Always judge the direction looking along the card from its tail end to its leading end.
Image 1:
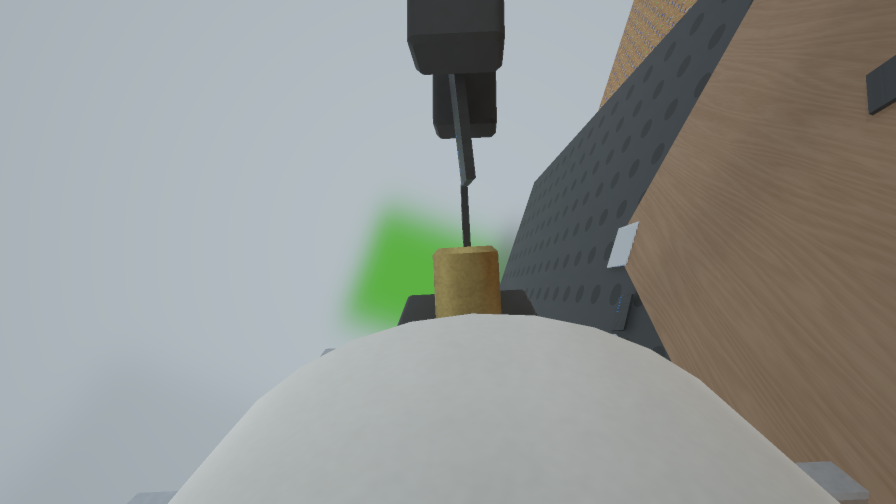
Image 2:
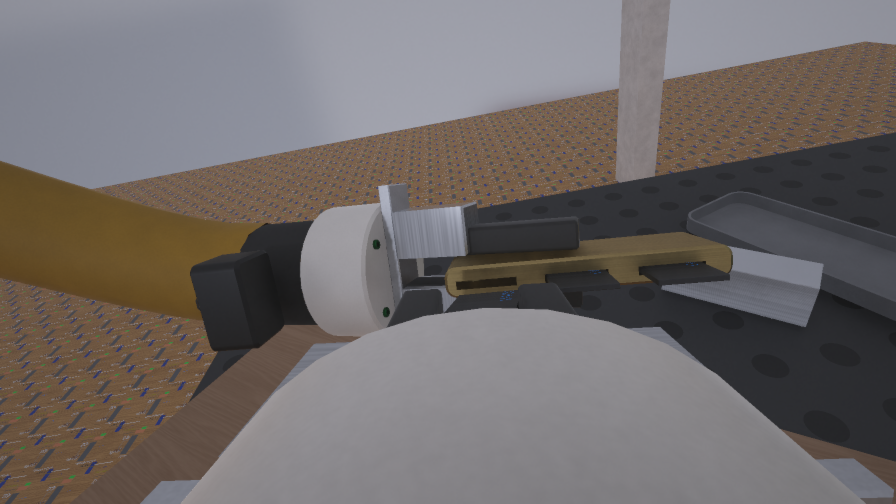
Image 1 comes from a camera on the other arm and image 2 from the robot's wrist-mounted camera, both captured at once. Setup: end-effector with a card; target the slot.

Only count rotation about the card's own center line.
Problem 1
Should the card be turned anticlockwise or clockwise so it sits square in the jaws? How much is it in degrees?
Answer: clockwise, 4°
